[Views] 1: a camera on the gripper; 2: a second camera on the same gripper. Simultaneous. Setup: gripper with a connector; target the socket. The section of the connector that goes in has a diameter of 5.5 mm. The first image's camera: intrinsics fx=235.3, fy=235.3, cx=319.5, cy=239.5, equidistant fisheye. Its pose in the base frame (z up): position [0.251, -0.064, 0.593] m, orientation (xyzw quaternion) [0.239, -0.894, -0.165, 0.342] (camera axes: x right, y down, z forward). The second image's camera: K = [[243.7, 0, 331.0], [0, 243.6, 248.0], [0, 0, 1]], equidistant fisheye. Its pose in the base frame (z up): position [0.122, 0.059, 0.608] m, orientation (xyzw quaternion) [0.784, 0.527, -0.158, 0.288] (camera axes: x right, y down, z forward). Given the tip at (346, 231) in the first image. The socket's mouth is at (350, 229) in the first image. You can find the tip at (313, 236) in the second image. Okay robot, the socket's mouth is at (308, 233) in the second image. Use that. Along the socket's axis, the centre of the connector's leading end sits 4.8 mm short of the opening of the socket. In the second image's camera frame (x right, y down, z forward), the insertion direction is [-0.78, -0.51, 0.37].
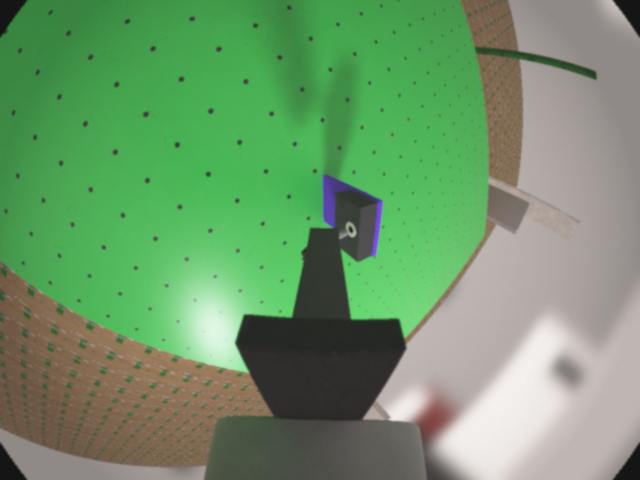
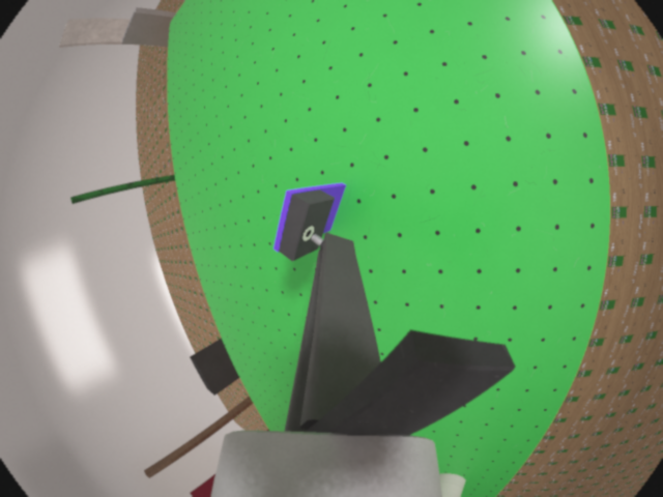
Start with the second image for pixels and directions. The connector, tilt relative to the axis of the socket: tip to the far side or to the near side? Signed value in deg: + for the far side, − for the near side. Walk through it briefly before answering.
If it were straight, the connector would be seen about 64° from end-on
It's seen about 56° from end-on
Its back end leans 64 - 56 = 8° to the near side, so its tip points to the far side
Final answer: +8
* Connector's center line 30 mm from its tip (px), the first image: (315, 248)
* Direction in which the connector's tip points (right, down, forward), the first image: [0.77, -0.41, 0.50]
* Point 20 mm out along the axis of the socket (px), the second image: (329, 247)
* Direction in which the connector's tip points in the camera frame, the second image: [-0.71, -0.50, 0.49]
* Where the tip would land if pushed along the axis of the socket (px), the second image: (308, 233)
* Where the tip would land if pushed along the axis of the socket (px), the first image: (351, 229)

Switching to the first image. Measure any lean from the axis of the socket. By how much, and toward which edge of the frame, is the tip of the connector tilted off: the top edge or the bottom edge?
7° toward the top edge
